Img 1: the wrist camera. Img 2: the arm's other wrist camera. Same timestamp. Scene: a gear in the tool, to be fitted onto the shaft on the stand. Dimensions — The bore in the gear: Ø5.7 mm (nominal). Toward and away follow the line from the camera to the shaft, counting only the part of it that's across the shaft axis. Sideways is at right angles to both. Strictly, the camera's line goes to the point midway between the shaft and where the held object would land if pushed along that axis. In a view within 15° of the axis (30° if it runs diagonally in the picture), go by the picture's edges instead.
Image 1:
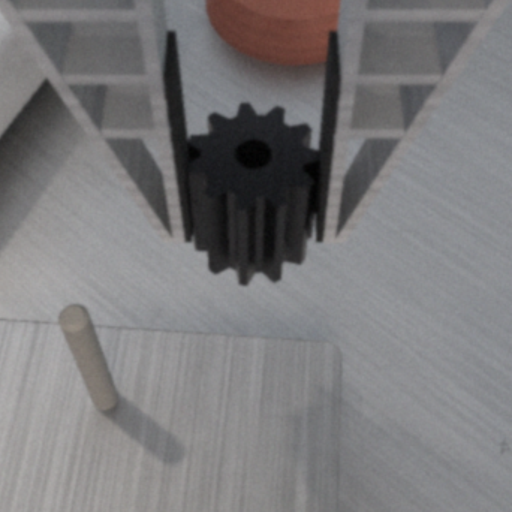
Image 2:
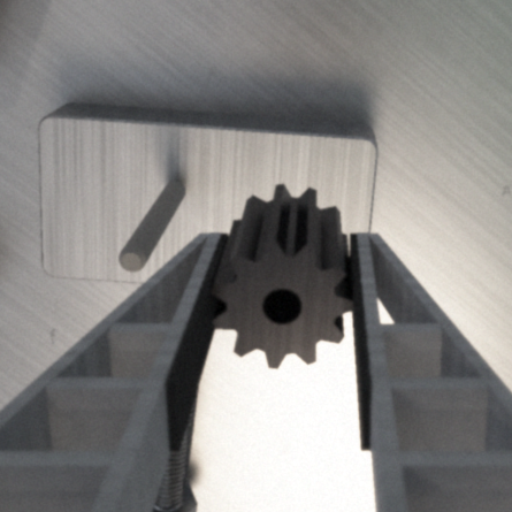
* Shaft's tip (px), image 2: (131, 261)
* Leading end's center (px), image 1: (252, 233)
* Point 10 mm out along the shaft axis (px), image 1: (62, 288)
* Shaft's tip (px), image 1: (72, 315)
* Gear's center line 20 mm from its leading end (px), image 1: (253, 164)
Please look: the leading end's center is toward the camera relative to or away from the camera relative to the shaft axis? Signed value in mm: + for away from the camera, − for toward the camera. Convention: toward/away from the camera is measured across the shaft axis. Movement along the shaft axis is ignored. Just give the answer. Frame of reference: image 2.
-21.4
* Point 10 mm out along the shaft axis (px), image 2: (115, 286)
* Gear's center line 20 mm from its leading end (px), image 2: (283, 297)
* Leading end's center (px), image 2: (289, 238)
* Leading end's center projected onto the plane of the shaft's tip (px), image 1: (252, 266)
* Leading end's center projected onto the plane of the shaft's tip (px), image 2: (292, 213)
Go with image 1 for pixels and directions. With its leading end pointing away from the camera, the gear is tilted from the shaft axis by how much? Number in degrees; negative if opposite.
0
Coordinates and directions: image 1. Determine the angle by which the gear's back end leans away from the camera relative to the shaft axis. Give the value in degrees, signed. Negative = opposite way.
0
